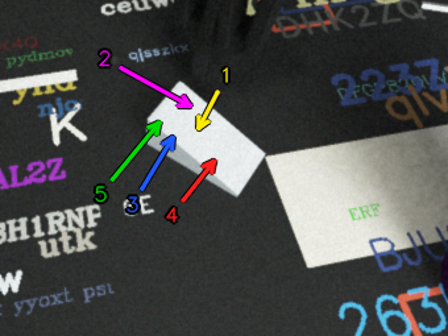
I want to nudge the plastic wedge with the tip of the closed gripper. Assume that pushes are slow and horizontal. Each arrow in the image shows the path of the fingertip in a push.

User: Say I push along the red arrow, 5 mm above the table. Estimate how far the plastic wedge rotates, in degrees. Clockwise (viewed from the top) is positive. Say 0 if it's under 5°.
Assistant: -29
